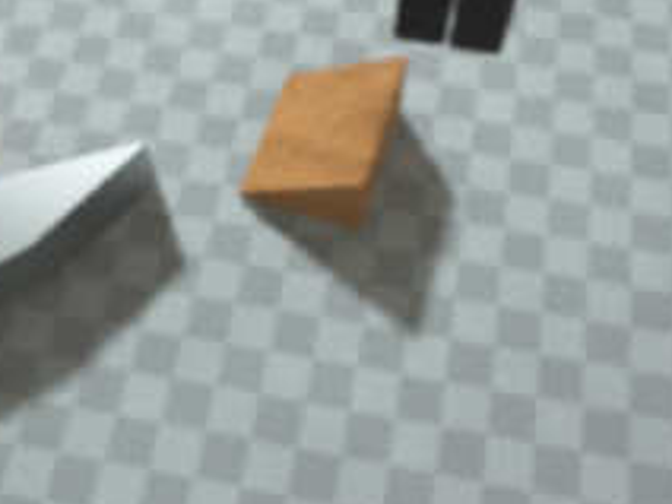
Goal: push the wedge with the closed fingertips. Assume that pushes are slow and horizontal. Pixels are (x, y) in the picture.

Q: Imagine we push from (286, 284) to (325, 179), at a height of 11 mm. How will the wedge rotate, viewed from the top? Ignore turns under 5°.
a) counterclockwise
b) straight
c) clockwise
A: b
